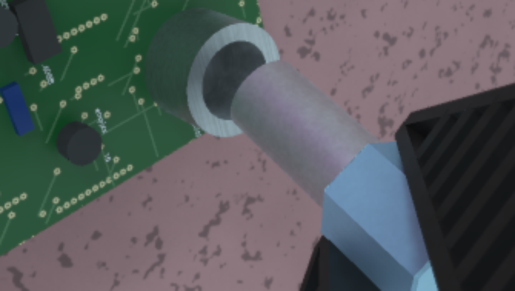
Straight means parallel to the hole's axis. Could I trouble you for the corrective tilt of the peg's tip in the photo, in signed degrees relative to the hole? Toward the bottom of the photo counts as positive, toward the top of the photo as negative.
+16°

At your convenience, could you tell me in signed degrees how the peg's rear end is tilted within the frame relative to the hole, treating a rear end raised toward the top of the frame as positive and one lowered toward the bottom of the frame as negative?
-16°

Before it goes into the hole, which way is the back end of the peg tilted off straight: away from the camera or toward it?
The back end is tilted 11° away from the camera.

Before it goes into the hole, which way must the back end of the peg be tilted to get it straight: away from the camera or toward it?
The back end must be tilted 11° toward the camera.

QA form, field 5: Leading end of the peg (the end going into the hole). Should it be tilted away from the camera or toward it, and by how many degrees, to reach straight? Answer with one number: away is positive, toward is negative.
11°

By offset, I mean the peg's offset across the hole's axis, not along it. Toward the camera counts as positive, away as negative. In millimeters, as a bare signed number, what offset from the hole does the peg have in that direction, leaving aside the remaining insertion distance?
1

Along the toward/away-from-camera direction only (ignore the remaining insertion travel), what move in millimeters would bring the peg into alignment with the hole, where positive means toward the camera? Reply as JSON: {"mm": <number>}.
{"mm": -1}
